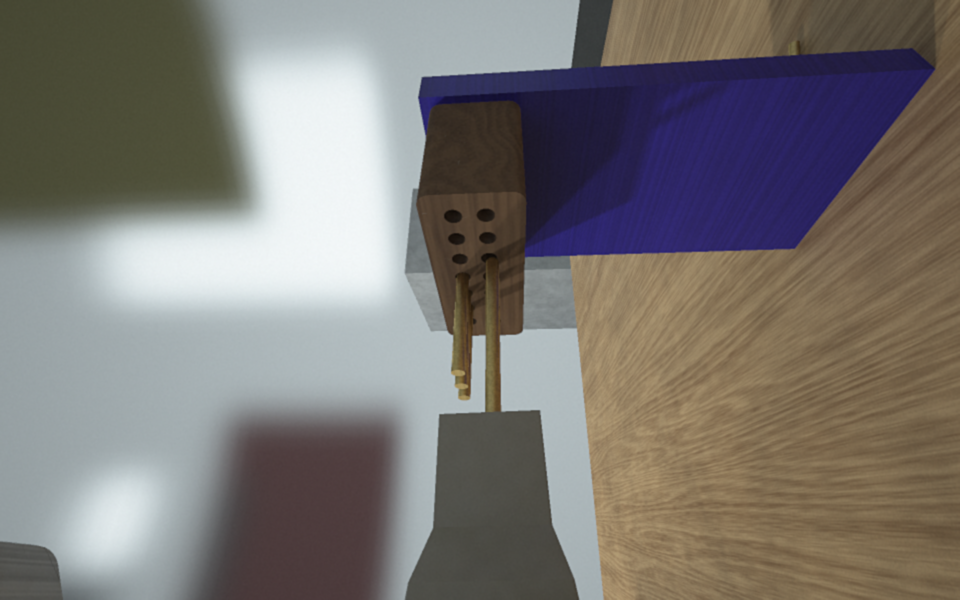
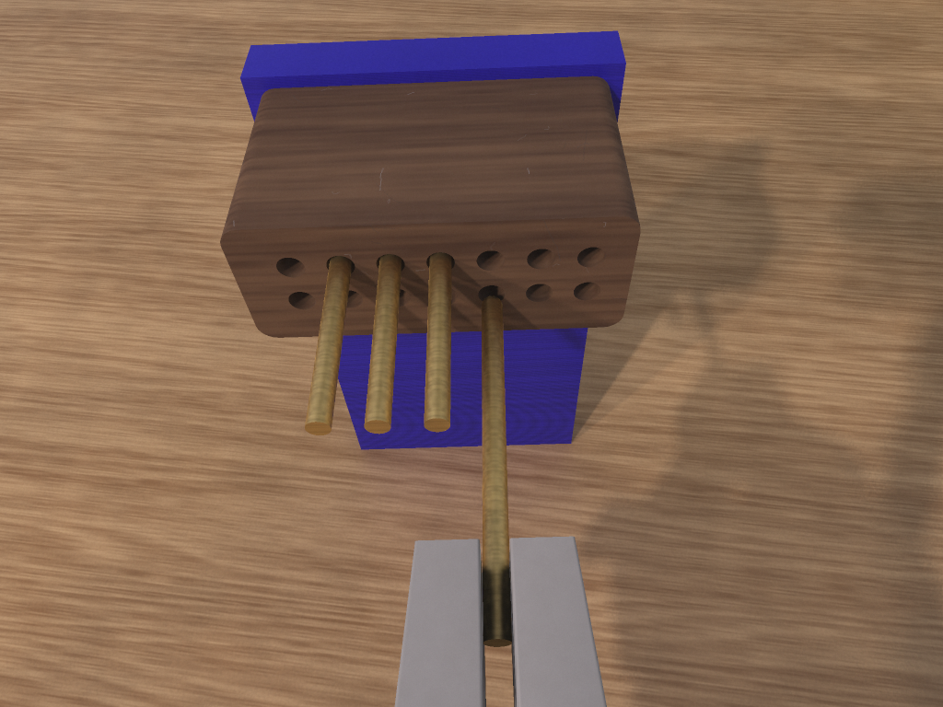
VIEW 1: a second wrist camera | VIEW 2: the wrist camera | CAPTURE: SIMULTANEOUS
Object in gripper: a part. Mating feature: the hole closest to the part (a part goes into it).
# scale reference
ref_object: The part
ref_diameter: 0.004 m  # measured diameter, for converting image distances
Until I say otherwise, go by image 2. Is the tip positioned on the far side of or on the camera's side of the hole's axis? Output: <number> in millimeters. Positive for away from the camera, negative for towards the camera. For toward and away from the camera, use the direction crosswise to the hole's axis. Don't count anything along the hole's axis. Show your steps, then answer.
Image 2: tip at (491, 298), hole at (491, 294)
Image 1: tip at (492, 258), hole at (489, 258)
Let g be the gap along the axis, d the offset away from image 2's camera, and s the offset to the right in image 2
s ≈ 0.0 mm
In image 2 it looks 0.8 mm out along the axis: 0.74 g + 0.67 d = 0.8
In image 1 it looks 1.0 mm across the axis (right is positive): 1.0 d - 0.06 s = 1.0
Solving: g = 0.2 mm, d = 1.0 mm
Final answer: 1.0
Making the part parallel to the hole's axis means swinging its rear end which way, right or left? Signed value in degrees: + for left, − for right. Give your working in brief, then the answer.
Tip at (491, 298)
50 mm back along its center line: (495, 549)
If it were straight, that would be at (501, 548)
The difference has a component of 5.2 px left
At about 6.67 px/mm, that's 5.2 / 6.67 = 0.8 mm
Its rear end leans asin(0.8 / 50) = 1° that way, so its tip points right
Final answer: -1
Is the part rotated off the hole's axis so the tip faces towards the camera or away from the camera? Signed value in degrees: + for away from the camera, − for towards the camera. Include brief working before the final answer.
If it were straight, the part would be seen about 48° from end-on
It's seen about 49° from end-on
Its rear end leans 49 - 48 = 1° away from the camera, so its tip points towards the camera
Final answer: -1
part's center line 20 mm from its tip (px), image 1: (492, 313)
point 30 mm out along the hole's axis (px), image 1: (488, 343)
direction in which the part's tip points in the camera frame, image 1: [0.01, -0.83, 0.56]
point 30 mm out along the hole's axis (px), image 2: (496, 429)
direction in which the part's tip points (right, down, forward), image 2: [0.00, -0.80, 0.60]
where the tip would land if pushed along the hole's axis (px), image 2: (491, 298)
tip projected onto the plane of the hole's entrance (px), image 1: (492, 258)
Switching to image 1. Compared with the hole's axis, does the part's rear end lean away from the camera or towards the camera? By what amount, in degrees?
away, 1°
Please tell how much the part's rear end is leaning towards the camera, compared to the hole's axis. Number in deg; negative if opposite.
-1
